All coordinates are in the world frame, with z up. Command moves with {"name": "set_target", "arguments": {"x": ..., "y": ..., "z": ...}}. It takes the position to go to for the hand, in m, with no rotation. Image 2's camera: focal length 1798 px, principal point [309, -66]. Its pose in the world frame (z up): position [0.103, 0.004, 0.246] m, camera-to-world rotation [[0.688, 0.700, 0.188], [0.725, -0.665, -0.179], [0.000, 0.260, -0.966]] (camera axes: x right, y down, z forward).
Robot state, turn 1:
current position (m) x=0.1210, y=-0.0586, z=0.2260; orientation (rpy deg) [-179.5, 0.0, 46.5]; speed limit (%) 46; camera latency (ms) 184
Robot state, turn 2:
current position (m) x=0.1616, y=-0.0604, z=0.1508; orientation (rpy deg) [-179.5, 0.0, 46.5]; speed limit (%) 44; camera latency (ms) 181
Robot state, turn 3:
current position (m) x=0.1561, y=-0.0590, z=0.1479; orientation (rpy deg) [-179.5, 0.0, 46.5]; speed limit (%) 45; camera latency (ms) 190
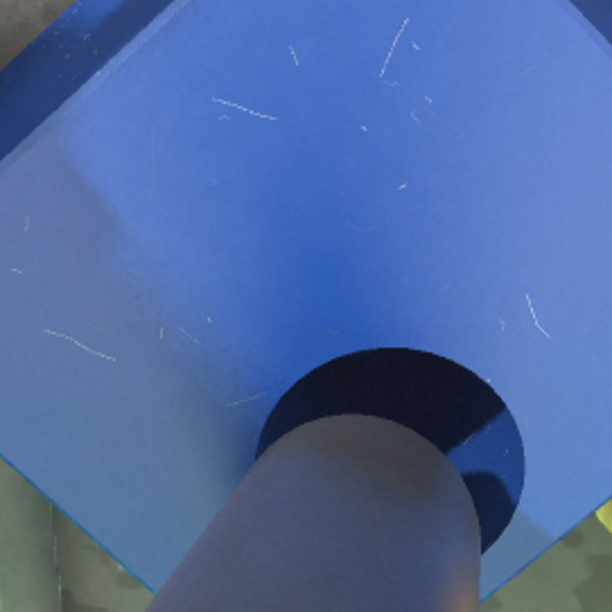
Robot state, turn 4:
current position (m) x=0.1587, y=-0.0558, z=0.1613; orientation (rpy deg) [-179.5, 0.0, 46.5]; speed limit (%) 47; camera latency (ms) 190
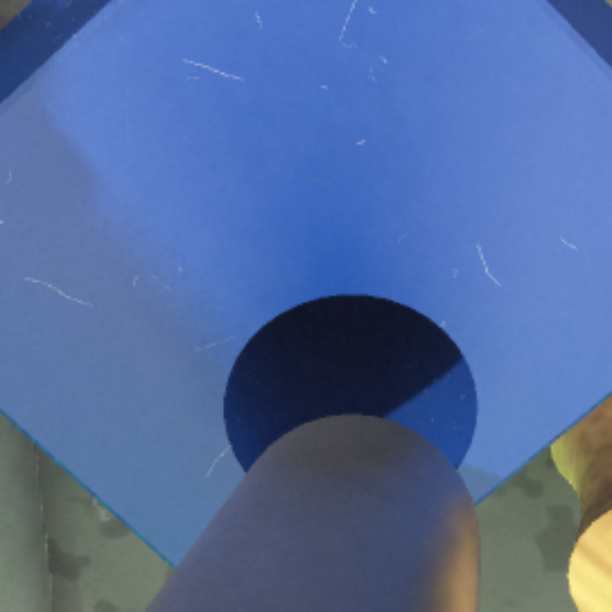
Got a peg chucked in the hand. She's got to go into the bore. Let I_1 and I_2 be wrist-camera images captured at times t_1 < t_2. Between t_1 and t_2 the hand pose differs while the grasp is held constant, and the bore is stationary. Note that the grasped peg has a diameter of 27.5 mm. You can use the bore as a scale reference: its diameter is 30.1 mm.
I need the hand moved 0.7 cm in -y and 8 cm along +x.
{"name": "set_target", "arguments": {"x": 0.2387, "y": -0.0628, "z": 0.1613}}

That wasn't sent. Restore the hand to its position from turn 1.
{"name": "set_target", "arguments": {"x": 0.1210, "y": -0.0586, "z": 0.2260}}
